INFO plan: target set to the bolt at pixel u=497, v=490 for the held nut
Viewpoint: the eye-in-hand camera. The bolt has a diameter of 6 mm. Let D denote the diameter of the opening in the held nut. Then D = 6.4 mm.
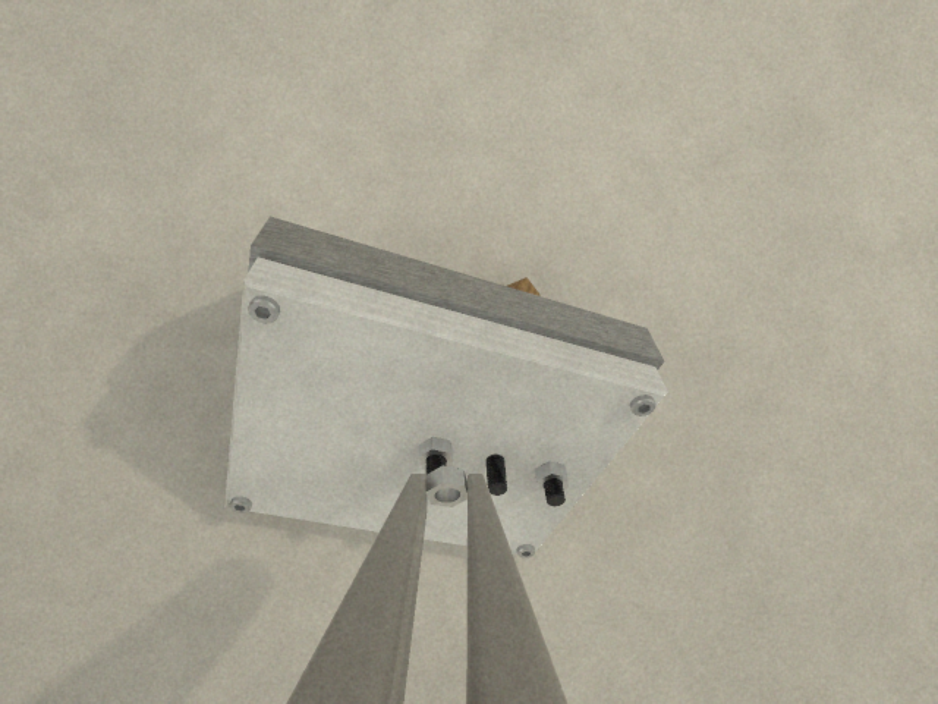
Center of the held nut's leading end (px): (446, 477)
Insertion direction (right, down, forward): [-0.03, -0.63, 0.78]
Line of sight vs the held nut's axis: 55°
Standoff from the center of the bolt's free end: 10.4 mm
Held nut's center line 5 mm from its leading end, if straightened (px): (446, 494)
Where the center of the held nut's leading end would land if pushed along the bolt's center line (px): (447, 445)
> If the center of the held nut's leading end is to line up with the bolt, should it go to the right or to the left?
Right
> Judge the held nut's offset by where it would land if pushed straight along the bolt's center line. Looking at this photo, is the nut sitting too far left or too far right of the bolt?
It's sitting too far left.
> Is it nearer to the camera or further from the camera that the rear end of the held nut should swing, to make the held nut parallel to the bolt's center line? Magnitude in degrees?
Nearer, 2°
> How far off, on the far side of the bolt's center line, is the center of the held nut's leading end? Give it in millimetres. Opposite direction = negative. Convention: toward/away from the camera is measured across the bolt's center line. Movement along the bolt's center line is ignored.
-21.0
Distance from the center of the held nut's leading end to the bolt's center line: 25.1 mm
